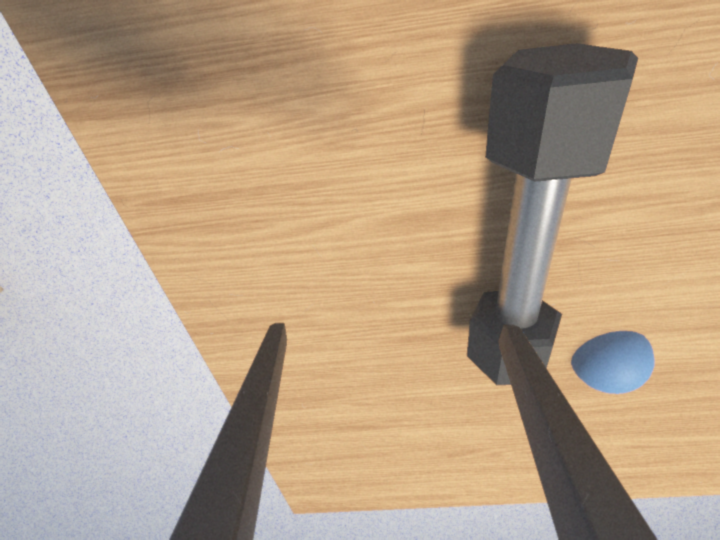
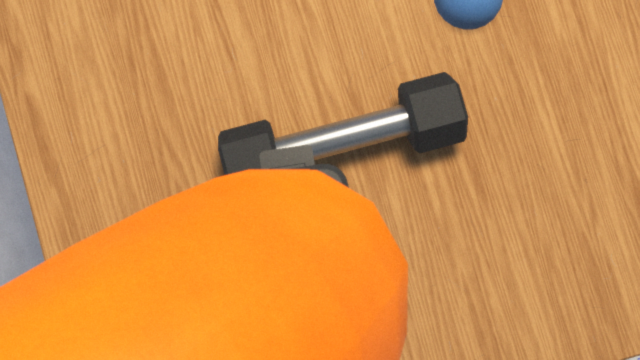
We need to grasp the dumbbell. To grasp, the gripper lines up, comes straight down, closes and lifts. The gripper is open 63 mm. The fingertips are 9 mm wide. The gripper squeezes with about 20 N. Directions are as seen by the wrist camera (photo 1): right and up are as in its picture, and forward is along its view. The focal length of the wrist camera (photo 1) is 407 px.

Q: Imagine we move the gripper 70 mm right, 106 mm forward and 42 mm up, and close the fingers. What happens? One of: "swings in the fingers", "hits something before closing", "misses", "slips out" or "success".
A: success
